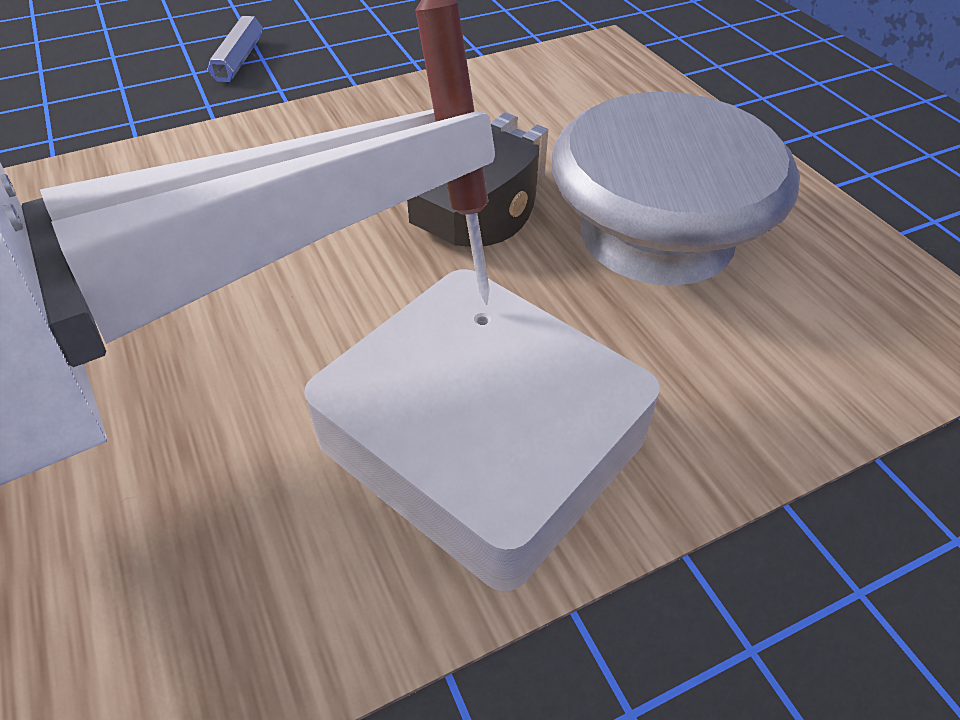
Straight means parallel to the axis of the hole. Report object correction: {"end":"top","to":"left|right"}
{"end":"top","to":"right"}
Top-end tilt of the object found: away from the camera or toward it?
The top end is tilted 18° away from the camera.
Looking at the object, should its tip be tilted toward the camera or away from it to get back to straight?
away
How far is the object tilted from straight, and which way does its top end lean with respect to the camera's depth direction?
18 degrees, top end away from the camera
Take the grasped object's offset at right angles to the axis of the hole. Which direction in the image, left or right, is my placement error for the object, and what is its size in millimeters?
Right, 1.3 mm
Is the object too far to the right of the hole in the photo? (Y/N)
Y
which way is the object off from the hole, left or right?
right
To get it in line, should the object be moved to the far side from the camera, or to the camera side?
To the camera side, 3.3 mm.
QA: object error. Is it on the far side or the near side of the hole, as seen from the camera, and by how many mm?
Far side, 3.3 mm
